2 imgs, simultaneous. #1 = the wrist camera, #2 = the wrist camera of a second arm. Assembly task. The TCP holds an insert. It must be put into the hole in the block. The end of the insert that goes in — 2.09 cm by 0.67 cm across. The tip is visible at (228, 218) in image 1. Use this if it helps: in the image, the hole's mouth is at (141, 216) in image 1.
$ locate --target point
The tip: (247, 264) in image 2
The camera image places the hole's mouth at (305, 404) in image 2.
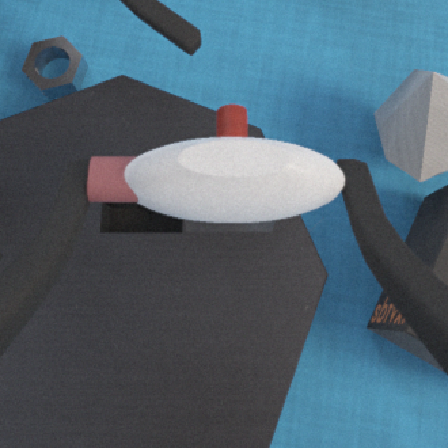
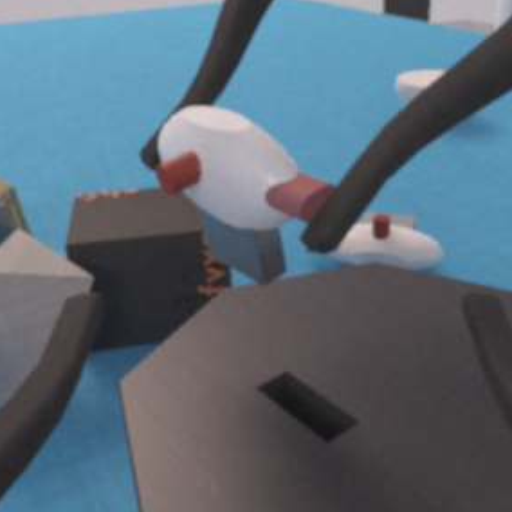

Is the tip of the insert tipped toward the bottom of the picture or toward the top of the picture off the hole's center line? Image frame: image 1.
Down
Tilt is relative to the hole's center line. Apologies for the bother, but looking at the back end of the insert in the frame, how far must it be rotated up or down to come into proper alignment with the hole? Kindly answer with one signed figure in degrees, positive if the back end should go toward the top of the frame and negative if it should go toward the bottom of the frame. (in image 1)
-9°
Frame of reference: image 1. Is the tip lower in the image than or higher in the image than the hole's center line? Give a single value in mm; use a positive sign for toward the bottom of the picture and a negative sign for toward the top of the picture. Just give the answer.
4.3
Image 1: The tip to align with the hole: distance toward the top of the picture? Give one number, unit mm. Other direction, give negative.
4.3
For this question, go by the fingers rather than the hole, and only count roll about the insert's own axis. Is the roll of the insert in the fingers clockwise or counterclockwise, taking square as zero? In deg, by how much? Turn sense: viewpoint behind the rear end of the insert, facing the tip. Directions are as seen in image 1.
0°
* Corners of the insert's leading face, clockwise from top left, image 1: (188, 206), (268, 206), (269, 231), (188, 231)
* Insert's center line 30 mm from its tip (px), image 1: (233, 171)
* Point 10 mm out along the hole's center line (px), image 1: (137, 210)
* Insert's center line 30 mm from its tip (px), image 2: (221, 145)
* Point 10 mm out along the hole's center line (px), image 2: (305, 367)
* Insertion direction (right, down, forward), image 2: [0.02, 0.89, 0.46]
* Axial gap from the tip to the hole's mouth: 23.4 mm
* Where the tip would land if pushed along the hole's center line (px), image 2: (251, 347)
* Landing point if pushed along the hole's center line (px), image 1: (227, 231)
